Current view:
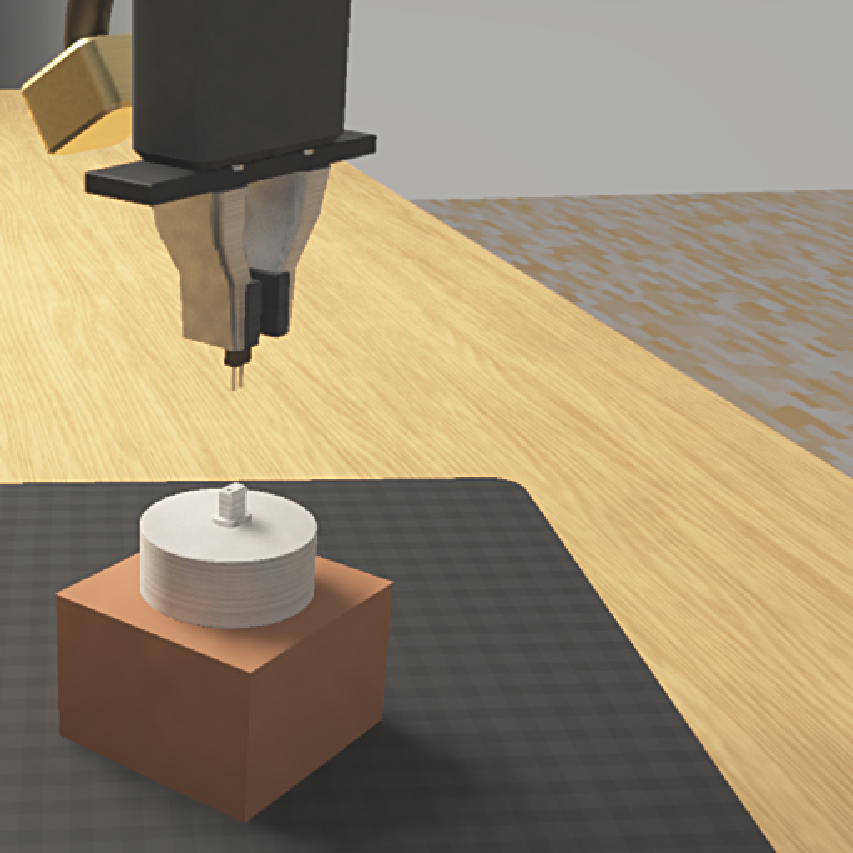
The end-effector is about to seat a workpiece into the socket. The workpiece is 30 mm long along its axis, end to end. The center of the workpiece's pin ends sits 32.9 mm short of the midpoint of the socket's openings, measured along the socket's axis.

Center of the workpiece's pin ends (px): (237, 389)
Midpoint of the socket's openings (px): (232, 488)
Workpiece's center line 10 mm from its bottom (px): (237, 358)
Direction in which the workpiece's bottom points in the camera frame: [-0.04, 0.91, 0.42]
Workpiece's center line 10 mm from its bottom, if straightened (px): (237, 358)
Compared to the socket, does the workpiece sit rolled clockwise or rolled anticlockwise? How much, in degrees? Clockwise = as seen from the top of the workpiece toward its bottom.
Can't tell exactly from this view: somewhere between 8.0 deg clockwise and 45.0 deg anticlockwise. I'd look again from closer, or from another side.
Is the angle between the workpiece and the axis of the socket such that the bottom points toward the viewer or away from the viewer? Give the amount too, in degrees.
Can't tell exactly from this view: somewhere between 8.0 deg toward and 20.0 deg away. A closer look or another angle would help.
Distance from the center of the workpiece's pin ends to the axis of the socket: 0.1 cm
